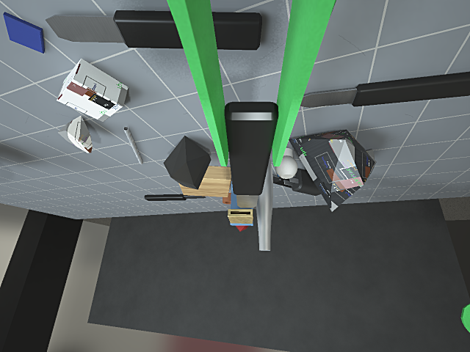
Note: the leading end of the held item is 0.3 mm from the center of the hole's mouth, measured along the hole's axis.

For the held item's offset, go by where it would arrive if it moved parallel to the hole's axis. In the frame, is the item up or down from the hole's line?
It's up from the line in the frame.
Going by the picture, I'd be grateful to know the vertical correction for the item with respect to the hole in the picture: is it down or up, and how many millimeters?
Down, 4.7 mm
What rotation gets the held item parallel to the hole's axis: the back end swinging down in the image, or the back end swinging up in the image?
down
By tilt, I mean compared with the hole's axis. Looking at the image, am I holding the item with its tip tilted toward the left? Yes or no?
Yes
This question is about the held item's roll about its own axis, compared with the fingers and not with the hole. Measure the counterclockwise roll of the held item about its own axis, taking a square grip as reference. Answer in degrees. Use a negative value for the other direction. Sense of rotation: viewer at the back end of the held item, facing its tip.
0
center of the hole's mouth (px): (240, 212)
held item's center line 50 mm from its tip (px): (247, 186)
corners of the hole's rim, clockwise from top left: (230, 211), (250, 211), (250, 214), (230, 214)
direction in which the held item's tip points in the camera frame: [0.03, 0.42, 0.91]
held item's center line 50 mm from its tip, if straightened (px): (245, 189)
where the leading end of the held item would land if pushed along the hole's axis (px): (246, 207)
